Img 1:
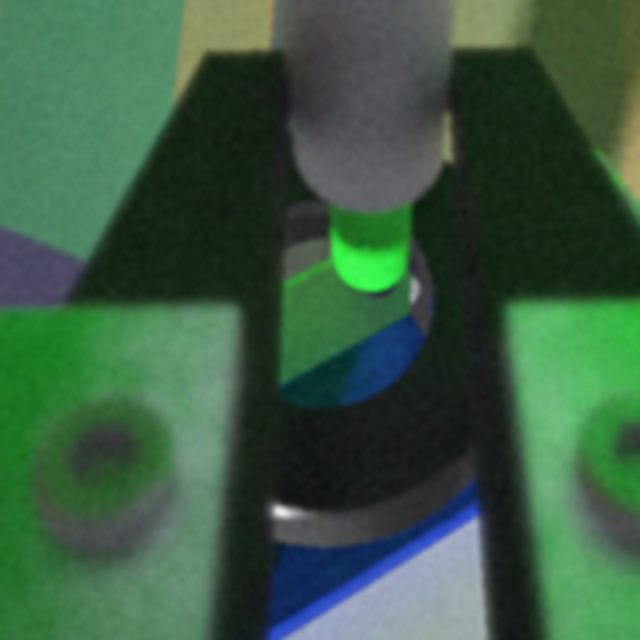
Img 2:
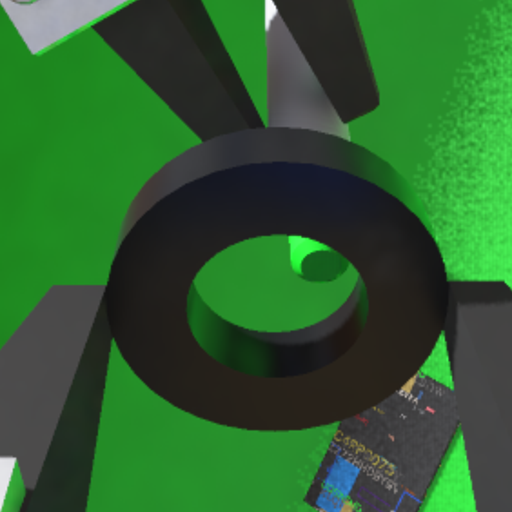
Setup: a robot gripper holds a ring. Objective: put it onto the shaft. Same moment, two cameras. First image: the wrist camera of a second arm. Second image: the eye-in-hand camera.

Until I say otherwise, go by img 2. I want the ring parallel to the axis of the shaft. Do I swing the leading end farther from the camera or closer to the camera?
closer
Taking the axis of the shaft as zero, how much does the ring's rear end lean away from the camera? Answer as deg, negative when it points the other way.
-3
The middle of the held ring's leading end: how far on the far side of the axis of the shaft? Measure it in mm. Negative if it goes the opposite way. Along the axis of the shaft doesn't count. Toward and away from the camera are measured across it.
-1.0
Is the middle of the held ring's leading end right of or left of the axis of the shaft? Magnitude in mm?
5.0 mm left
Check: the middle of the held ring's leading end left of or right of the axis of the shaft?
left
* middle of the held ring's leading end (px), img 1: (325, 296)
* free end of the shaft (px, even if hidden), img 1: (371, 257)
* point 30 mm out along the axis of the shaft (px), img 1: (373, 384)
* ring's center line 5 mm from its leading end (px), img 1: (329, 322)
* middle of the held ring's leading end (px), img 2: (275, 267)
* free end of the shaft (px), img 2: (320, 266)
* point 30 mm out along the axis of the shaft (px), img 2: (344, 506)
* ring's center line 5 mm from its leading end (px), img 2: (276, 296)
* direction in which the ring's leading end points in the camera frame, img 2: [-0.01, -0.49, 0.87]
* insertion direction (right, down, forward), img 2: [0.00, -0.53, 0.85]
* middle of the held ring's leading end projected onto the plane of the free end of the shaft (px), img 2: (275, 261)
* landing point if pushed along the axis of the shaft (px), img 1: (324, 292)
